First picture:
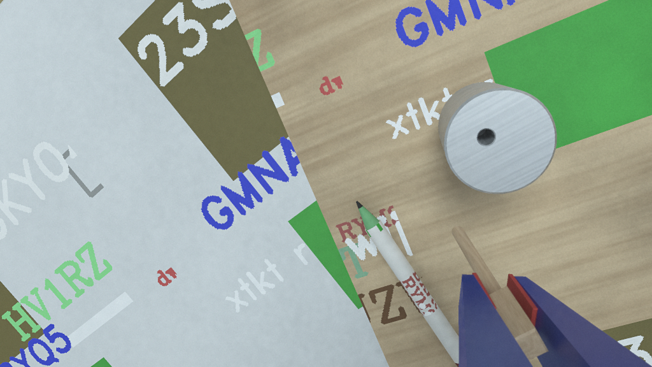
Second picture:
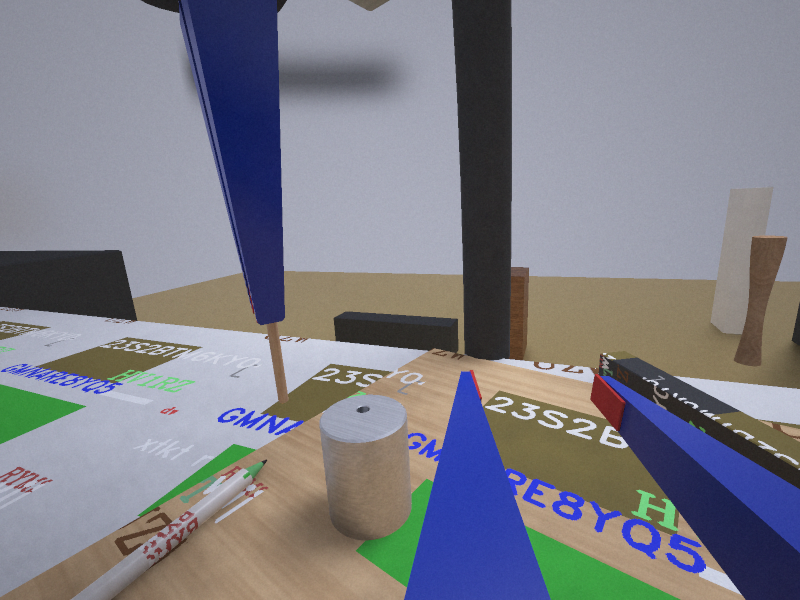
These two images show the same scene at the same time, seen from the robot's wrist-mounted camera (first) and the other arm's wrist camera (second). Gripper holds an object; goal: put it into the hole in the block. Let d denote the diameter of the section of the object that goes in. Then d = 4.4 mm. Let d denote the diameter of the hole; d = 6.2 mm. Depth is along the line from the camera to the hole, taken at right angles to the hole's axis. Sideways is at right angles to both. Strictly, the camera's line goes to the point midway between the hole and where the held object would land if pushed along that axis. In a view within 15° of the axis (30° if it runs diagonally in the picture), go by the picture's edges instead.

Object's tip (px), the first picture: (457, 230)
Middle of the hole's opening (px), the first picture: (486, 137)
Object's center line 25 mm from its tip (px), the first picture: (474, 259)
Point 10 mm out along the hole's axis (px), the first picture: (490, 141)
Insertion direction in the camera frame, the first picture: [0.18, -0.25, 0.95]
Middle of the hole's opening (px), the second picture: (363, 408)
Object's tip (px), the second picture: (283, 400)
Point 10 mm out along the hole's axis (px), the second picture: (361, 389)
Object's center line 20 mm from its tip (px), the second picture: (277, 362)
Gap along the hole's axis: 10.6 mm
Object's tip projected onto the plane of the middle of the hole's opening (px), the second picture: (286, 421)
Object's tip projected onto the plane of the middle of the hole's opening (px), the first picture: (455, 221)
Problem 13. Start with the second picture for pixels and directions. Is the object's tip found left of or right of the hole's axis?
Left
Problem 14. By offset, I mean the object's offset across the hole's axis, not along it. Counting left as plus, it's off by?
35.2 mm
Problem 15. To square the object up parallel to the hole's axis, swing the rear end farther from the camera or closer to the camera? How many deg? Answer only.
8° farther
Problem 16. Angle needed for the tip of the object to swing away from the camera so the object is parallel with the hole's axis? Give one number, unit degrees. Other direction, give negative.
-8
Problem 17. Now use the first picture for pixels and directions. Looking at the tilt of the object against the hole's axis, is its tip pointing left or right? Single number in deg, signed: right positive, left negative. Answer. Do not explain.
-6
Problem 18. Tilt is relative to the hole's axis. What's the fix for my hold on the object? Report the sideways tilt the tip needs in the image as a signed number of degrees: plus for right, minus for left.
6°
